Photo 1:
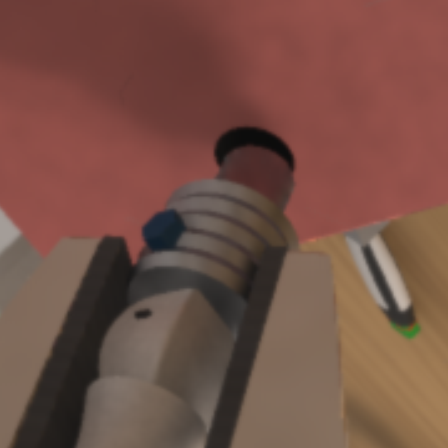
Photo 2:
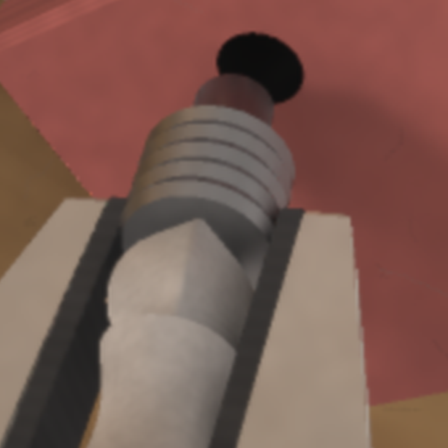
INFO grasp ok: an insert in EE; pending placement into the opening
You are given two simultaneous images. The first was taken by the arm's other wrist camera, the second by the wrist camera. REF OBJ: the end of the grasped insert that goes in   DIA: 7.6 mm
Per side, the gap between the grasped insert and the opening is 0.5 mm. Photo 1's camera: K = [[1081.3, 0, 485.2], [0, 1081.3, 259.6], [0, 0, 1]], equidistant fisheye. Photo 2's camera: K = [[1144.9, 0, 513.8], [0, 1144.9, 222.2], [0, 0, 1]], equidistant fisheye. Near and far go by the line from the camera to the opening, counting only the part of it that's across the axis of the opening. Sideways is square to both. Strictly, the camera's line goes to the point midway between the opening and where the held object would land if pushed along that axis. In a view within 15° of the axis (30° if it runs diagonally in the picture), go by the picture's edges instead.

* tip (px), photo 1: (259, 174)
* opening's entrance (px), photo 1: (254, 159)
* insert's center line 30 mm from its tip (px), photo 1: (149, 412)
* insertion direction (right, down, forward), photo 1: [0.08, -0.71, 0.70]
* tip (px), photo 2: (235, 104)
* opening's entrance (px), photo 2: (259, 69)
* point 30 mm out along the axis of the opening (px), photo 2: (168, 307)
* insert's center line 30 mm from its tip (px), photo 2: (171, 356)
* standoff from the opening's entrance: 3.8 mm
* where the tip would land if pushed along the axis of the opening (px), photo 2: (245, 80)
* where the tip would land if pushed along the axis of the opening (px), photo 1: (267, 149)
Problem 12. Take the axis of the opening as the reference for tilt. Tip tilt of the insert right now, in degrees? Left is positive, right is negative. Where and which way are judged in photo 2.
+5°
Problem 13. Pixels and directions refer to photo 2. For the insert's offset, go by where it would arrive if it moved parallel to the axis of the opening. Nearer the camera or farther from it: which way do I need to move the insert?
Nearer the camera.
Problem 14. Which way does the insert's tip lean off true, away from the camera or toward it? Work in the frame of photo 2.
Away
